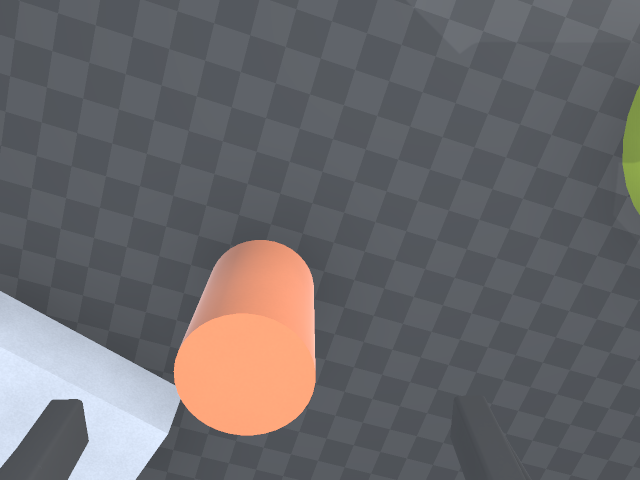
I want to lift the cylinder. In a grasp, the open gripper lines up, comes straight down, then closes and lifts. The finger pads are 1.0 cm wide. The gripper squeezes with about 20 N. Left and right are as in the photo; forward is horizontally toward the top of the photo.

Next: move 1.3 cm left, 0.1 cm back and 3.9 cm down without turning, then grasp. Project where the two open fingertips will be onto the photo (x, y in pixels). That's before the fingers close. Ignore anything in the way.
[92, 345] and [380, 343]

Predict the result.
It's held firmly, and lifts cleanly.

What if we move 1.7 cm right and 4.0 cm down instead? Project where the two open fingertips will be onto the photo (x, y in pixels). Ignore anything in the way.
[189, 339] and [475, 337]

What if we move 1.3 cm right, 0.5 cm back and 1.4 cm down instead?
[154, 403] and [482, 400]

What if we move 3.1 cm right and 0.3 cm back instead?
[211, 428] and [571, 424]

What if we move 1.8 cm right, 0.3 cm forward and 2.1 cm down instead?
[176, 363] and [495, 361]
